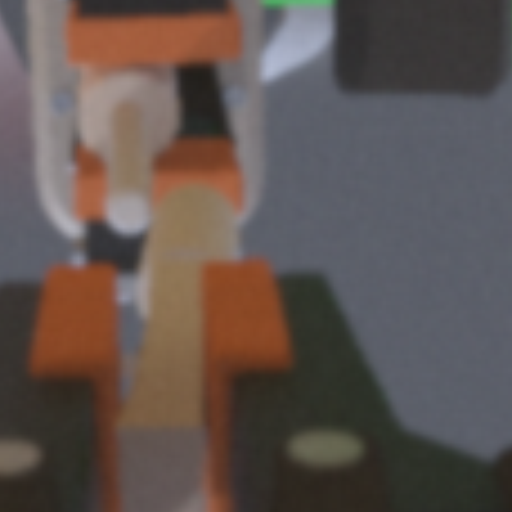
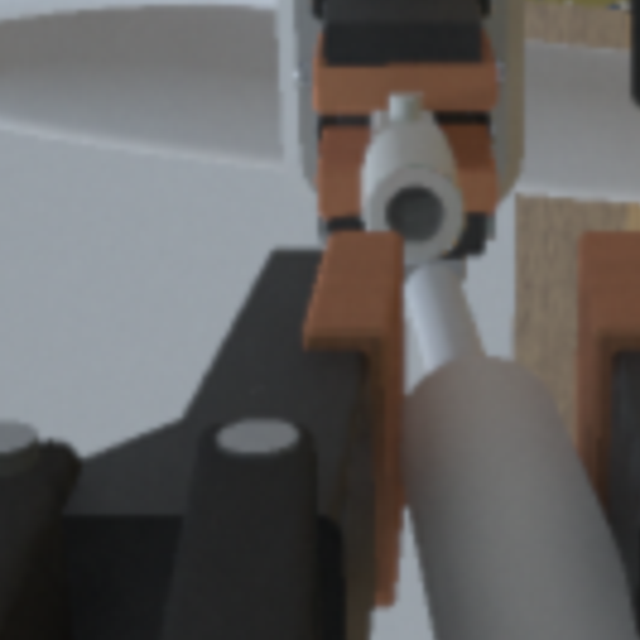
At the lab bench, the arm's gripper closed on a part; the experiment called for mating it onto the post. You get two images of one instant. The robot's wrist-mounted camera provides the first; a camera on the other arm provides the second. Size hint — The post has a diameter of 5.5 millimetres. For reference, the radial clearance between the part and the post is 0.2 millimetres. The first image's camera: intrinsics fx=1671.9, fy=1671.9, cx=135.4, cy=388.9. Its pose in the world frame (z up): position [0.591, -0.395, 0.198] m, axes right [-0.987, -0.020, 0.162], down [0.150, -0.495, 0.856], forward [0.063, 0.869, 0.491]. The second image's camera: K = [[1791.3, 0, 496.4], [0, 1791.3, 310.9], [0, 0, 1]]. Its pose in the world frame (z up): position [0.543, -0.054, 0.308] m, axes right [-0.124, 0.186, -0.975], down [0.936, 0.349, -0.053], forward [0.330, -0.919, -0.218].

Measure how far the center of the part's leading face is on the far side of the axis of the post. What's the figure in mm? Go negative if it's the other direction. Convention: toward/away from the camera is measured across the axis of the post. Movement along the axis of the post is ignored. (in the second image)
-7.6
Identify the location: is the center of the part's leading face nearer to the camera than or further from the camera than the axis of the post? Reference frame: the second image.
Nearer
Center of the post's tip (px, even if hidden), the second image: (433, 287)
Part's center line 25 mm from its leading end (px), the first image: (184, 299)
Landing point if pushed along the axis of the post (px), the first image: (194, 223)
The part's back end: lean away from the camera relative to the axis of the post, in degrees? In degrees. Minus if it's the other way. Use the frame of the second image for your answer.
6
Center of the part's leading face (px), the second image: (414, 214)
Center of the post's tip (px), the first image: (130, 212)
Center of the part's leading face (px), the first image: (195, 225)
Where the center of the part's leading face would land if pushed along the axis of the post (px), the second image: (415, 216)
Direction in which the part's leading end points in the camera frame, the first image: [0.07, -0.39, 0.92]
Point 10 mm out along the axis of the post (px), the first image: (130, 244)
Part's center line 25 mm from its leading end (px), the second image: (409, 166)
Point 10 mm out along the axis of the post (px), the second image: (423, 255)
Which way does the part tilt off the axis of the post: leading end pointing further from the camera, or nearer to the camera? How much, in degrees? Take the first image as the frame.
Further, 4°
